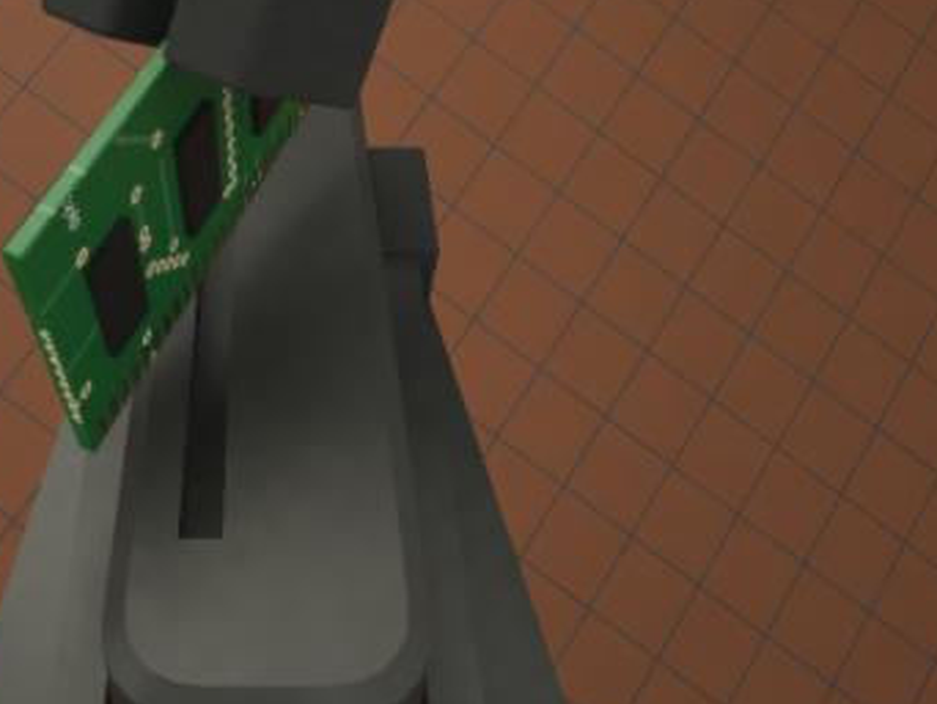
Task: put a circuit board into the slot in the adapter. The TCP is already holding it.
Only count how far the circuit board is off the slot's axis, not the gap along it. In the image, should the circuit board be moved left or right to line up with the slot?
Left
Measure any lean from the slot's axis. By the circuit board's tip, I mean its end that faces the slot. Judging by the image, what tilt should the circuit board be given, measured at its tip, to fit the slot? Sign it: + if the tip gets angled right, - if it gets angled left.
-2°
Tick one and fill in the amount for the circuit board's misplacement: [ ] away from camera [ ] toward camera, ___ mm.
Away from camera, 4 mm
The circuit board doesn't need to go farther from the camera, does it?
No, it doesn't.
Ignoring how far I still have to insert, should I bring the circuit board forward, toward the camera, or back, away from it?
I should bring it forward.
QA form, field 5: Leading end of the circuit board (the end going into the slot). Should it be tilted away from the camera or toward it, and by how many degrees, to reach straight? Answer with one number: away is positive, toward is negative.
-14°
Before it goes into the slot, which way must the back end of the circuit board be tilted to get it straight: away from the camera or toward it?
The back end must be tilted 14° away from the camera.
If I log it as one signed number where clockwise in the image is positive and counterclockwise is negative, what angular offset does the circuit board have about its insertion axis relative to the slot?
26°
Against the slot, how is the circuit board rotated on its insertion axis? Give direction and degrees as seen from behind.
Clockwise 26°
